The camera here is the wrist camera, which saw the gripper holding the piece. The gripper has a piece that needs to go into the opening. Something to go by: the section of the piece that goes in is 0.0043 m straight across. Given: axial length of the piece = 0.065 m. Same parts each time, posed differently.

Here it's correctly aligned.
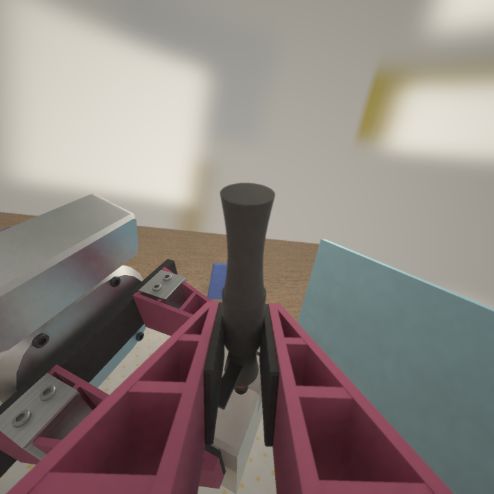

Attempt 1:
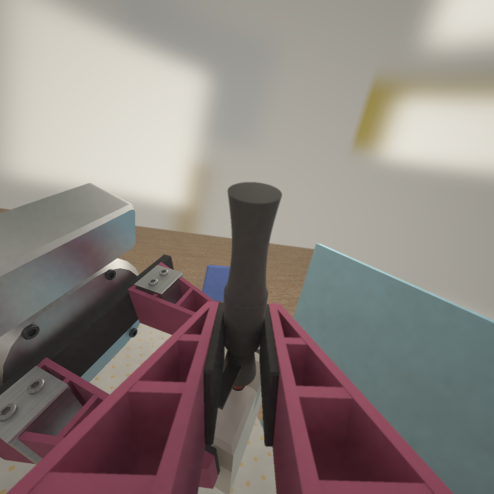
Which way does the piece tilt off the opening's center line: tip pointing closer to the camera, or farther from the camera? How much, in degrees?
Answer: 0°
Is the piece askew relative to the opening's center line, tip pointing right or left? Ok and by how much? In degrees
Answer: 0°
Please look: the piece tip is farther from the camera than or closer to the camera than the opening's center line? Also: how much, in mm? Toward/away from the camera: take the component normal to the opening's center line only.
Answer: 0.0 mm

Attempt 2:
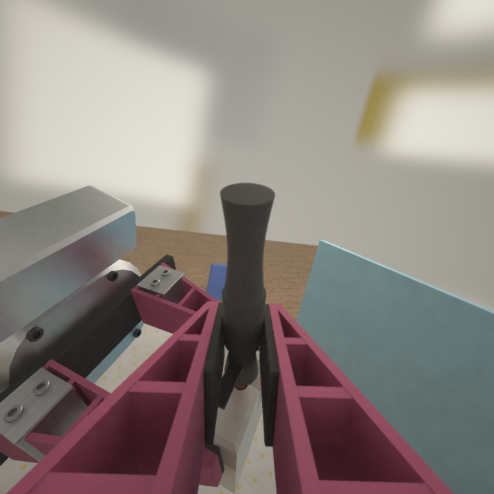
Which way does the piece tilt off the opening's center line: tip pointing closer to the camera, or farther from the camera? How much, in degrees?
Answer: 0°
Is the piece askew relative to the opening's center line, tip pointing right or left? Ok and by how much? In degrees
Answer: 1° right
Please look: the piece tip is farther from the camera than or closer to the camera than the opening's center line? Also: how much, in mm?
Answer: 0.1 mm farther

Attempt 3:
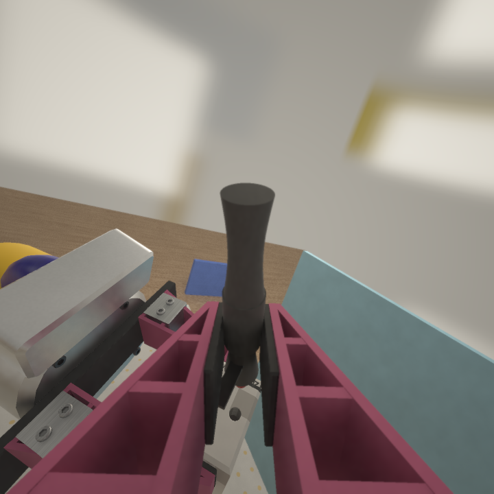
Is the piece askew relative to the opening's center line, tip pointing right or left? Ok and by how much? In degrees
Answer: 7° right
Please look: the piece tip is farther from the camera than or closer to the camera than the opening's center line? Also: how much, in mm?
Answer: 1.6 mm closer

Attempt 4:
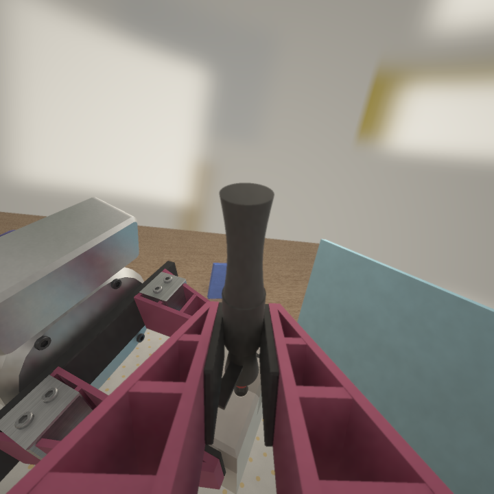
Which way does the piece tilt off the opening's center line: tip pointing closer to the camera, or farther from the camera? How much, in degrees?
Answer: 0°
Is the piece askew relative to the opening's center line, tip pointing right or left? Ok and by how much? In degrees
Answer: 0°
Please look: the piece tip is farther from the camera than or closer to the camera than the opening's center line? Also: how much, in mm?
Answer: 0.1 mm closer

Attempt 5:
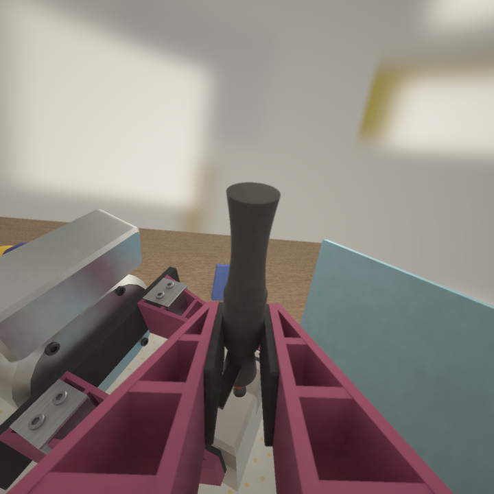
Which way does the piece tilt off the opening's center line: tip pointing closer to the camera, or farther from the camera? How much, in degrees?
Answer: 0°
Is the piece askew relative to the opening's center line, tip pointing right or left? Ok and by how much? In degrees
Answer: 3° left
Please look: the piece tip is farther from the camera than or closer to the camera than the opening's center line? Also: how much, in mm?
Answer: 2.1 mm closer
